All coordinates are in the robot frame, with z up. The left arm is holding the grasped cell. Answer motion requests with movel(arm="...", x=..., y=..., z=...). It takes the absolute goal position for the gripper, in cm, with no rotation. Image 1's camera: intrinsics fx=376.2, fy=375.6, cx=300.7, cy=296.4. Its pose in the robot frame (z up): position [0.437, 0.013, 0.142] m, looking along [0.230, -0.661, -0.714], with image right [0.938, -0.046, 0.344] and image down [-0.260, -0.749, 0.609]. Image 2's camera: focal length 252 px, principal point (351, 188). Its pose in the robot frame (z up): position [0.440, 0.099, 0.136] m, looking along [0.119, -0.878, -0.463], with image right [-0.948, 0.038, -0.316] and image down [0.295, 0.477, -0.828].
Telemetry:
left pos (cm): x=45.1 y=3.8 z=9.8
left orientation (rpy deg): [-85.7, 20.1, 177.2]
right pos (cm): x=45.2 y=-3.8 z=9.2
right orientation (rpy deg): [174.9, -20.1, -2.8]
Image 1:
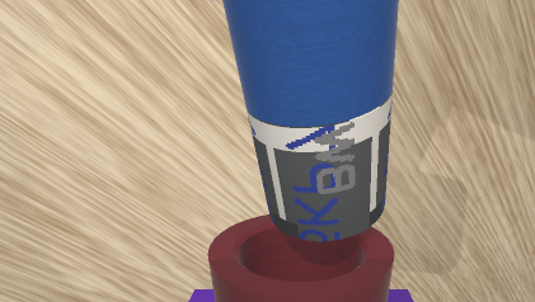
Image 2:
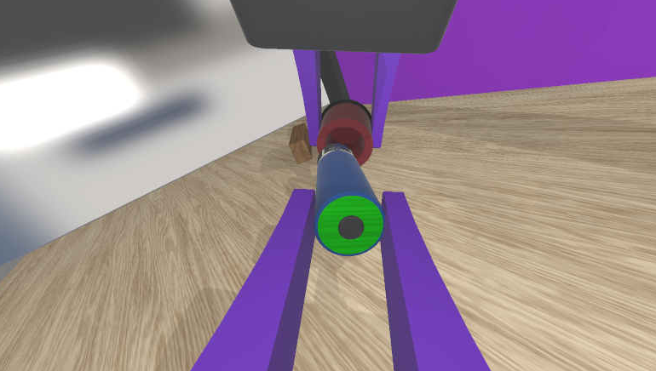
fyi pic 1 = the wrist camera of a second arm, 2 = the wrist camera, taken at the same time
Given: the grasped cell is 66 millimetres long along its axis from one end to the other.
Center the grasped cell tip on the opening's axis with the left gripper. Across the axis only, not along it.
movel(arm="left", x=44.5, y=3.9, z=10.3)
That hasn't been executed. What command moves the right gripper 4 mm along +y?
movel(arm="right", x=45.2, y=-3.4, z=9.2)
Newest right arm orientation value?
[174.9, -20.1, -2.8]
